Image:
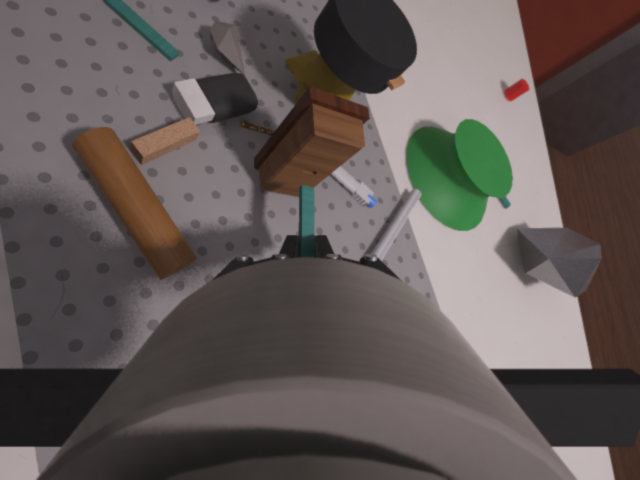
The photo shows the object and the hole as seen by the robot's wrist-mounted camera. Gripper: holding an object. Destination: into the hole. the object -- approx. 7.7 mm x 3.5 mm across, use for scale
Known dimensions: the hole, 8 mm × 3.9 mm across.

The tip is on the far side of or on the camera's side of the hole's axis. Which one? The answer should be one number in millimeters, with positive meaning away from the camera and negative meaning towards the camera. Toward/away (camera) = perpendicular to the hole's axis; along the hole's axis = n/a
-2.2
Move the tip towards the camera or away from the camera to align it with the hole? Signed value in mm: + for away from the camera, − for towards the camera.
2.2
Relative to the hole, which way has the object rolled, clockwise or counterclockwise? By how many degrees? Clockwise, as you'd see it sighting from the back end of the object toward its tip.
Unclear from this view: somewhere between 24.0° clockwise and 10.0° counterclockwise. A closer look or another angle would help.
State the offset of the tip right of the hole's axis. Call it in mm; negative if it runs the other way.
-2.2
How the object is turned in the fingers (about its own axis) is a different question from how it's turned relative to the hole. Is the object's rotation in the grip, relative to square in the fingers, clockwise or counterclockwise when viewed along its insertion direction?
Clockwise
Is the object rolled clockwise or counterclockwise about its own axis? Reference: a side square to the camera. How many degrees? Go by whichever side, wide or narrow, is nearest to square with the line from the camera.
Can't tell exactly from this view: probably between 38.0° clockwise and 5.0° clockwise. I'd look again from closer, or from another side.
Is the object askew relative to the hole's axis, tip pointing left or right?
Right
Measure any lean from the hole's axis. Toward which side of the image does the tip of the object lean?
Right
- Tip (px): (306, 187)
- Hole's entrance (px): (309, 172)
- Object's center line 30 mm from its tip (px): (306, 239)
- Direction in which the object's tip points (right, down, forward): [0.00, -0.95, 0.32]
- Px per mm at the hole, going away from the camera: 0.9
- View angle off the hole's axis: 61.6°
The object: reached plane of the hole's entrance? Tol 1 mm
No
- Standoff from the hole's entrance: 10.1 mm
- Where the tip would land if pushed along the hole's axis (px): (305, 170)
